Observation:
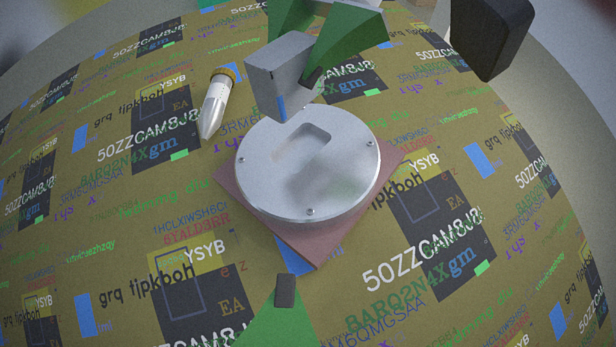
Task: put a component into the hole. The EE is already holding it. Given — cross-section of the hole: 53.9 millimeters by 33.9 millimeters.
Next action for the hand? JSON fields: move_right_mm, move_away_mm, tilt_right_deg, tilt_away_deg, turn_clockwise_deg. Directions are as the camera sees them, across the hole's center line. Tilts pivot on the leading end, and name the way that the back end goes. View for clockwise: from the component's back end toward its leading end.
{"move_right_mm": 0.3, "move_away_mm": -2.0, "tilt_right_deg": 0, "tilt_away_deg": 0, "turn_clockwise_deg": 0}
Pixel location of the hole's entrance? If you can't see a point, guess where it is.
(300, 146)
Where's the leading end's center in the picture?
(291, 98)
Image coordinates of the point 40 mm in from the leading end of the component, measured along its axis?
(283, 52)
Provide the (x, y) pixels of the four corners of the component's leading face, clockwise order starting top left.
(256, 110), (299, 77), (326, 88), (282, 125)
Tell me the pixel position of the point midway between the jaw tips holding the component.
(284, 77)
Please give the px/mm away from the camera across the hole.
0.9
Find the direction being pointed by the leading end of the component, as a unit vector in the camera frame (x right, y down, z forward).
[0.09, 0.54, 0.84]
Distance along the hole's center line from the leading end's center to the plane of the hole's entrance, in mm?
52.9 mm
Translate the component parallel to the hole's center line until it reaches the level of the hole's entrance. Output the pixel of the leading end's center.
(300, 144)
